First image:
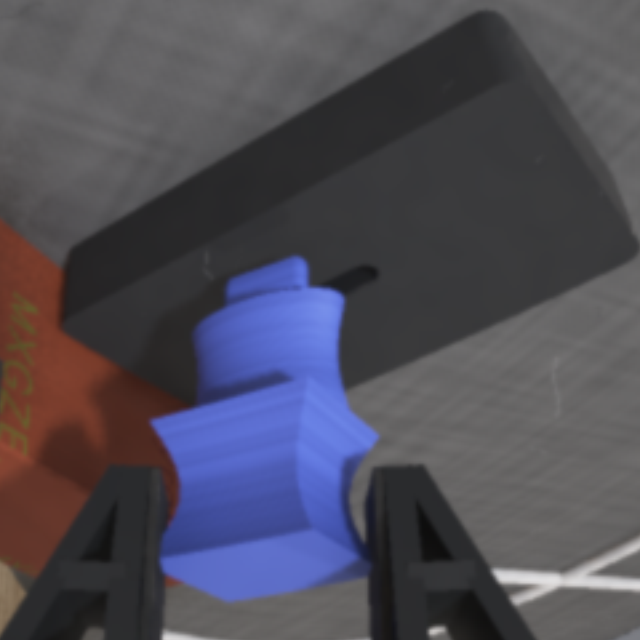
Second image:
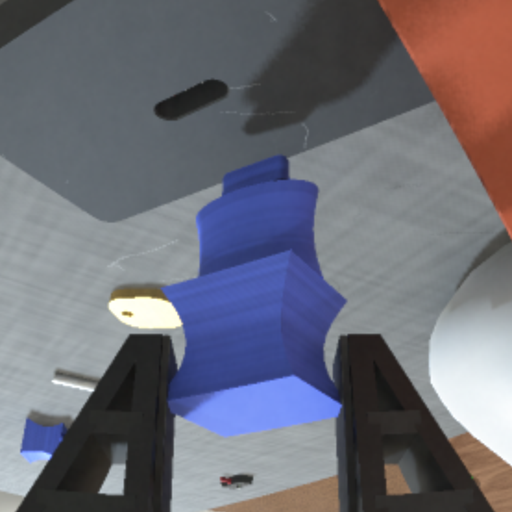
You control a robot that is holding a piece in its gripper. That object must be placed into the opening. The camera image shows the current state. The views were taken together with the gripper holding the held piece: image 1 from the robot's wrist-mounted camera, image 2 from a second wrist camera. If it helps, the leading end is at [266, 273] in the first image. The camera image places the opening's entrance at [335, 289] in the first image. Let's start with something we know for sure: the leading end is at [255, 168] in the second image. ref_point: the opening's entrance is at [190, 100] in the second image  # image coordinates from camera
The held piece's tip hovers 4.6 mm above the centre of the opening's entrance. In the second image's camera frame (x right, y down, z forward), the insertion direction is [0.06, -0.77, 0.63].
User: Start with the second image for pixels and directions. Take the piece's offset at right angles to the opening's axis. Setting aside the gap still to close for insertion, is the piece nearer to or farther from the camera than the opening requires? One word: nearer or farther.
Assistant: farther
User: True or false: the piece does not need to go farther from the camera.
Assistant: True
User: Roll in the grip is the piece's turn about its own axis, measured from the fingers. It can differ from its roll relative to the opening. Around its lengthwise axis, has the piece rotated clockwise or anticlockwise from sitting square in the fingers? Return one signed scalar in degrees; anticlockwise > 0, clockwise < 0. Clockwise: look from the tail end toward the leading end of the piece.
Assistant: +31
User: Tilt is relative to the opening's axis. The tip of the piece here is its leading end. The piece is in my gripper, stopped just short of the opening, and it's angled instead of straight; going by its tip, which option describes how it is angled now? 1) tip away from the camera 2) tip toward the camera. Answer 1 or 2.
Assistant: 1
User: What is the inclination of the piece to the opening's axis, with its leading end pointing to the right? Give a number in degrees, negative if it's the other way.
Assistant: -3
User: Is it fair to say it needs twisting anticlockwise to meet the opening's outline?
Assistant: Yes
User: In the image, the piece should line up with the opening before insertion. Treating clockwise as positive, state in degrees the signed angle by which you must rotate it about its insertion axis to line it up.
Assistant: -6°
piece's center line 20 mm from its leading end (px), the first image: [266, 407]
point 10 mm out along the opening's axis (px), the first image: [343, 346]
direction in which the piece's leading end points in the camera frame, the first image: [0.00, -0.76, 0.65]
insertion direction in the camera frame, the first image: [-0.06, -0.74, 0.67]
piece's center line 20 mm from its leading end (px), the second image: [255, 276]
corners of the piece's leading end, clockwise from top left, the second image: [221, 174], [281, 153], [289, 161], [230, 182]
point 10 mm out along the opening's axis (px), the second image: [183, 152]
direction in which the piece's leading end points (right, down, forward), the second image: [0.00, -0.76, 0.65]
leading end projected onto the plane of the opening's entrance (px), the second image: [257, 145]
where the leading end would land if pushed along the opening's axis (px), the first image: [264, 246]
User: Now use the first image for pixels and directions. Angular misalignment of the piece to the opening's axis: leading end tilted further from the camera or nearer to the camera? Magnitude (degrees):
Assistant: 1° nearer
